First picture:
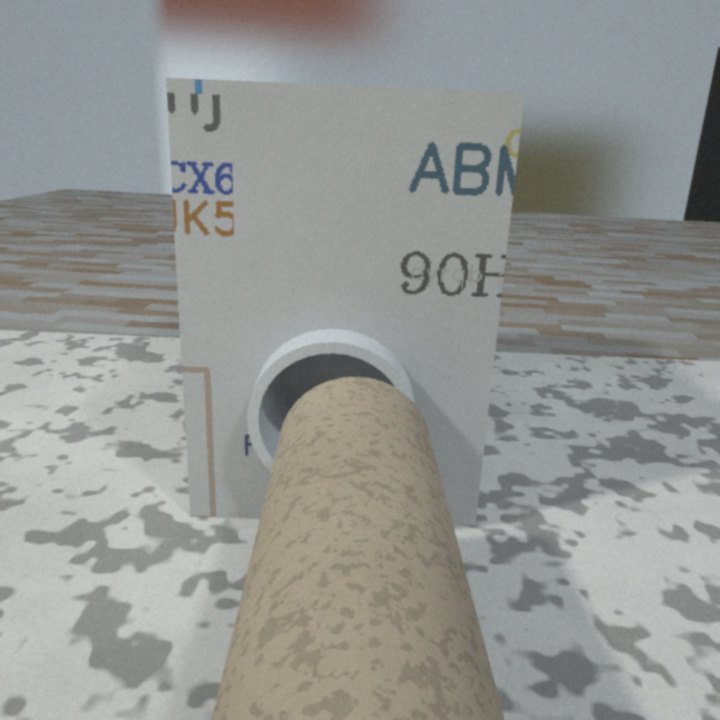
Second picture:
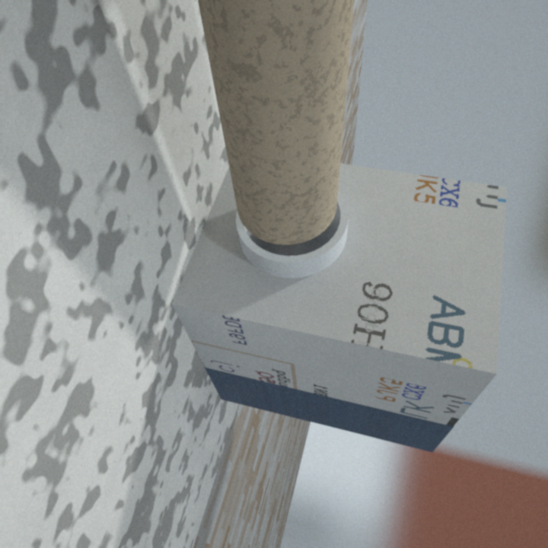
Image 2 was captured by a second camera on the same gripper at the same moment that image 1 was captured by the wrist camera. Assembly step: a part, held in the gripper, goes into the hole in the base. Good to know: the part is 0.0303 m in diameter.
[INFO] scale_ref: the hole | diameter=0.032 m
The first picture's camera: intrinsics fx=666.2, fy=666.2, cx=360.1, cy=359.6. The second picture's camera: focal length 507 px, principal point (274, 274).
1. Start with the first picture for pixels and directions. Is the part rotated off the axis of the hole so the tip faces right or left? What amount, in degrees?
Left, 1°
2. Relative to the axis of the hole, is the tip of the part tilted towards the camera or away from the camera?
Away
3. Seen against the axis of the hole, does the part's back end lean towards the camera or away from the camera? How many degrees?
Towards, 2°
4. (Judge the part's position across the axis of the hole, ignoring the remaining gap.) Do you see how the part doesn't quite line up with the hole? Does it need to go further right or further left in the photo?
It needs to go further left.
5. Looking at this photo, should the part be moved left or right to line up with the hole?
It should be moved left.
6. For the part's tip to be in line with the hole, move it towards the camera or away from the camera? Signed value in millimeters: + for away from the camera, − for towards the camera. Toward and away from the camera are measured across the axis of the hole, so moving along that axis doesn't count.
+0.5
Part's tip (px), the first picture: (354, 447)
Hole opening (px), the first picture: (331, 422)
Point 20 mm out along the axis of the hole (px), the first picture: (327, 467)
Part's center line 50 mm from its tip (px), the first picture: (356, 617)
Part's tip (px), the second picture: (286, 203)
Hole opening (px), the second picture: (291, 215)
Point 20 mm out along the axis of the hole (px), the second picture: (288, 173)
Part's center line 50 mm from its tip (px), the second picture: (279, 59)
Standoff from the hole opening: 12.3 mm
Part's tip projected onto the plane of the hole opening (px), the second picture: (288, 227)
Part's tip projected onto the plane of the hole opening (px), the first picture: (355, 421)
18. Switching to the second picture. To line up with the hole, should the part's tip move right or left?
Right
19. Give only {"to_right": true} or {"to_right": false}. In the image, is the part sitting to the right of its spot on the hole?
{"to_right": false}
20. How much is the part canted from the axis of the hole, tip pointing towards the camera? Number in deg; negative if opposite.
-1
